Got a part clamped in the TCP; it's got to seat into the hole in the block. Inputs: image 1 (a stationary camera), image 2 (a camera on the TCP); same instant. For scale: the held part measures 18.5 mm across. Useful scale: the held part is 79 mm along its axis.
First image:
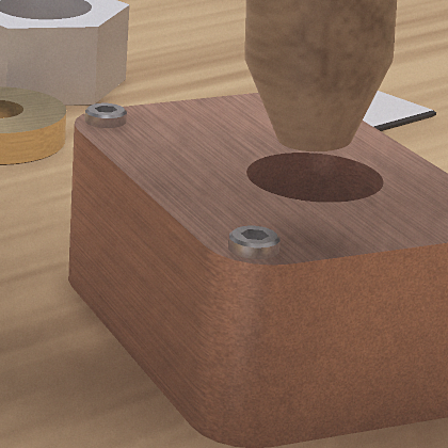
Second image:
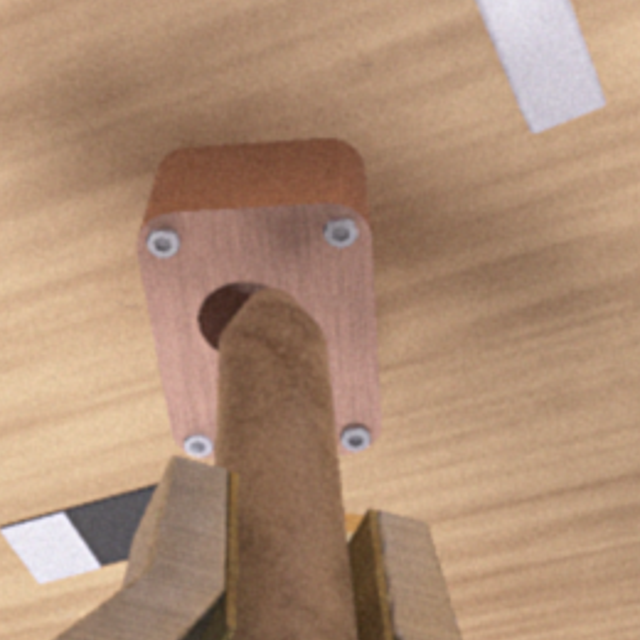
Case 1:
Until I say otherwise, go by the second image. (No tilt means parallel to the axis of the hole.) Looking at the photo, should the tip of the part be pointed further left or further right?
It should be pointed further right.
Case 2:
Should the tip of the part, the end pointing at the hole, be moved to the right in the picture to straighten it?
Yes
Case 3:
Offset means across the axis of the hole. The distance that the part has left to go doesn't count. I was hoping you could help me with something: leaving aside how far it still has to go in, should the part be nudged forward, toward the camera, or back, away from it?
back
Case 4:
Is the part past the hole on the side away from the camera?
No
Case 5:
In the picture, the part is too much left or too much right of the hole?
Too much right
